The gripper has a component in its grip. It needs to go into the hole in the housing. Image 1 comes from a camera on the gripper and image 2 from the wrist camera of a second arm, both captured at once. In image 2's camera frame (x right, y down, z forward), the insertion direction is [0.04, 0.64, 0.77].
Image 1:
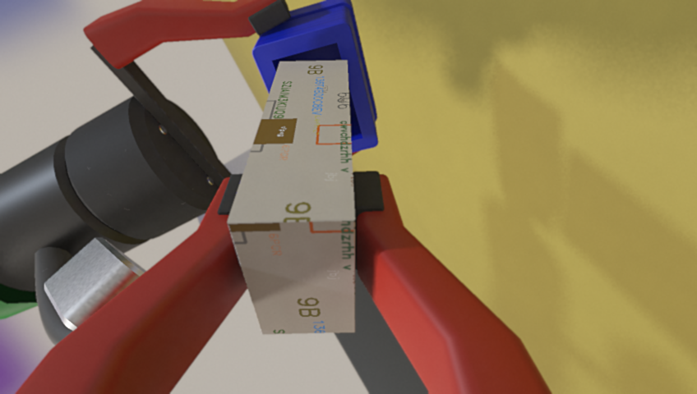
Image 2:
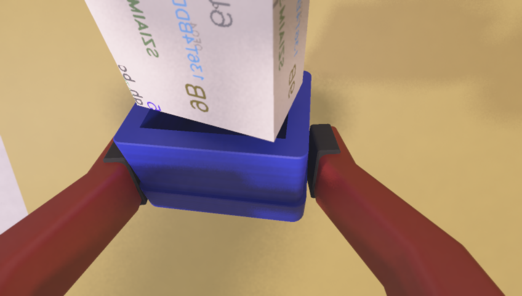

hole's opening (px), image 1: (320, 102)
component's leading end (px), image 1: (317, 111)
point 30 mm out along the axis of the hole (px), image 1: (317, 138)
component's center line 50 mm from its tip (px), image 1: (310, 184)
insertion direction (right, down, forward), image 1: [-0.02, -0.65, 0.76]
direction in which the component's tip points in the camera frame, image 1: [-0.02, -0.65, 0.76]
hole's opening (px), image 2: (220, 102)
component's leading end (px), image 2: (221, 94)
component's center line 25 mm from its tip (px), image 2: (206, 11)
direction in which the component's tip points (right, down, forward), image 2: [0.04, 0.64, 0.77]
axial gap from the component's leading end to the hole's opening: 5.1 mm
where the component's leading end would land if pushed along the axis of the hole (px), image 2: (224, 106)
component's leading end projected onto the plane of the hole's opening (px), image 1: (317, 106)
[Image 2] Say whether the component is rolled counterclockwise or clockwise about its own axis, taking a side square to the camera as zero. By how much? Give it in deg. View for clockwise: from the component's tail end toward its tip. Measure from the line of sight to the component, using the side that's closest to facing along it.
clockwise, 34 deg
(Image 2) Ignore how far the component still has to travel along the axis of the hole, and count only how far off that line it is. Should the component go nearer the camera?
No
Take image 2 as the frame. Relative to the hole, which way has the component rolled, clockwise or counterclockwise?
clockwise
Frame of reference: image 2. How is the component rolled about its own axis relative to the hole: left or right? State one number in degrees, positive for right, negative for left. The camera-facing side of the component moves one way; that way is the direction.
-14
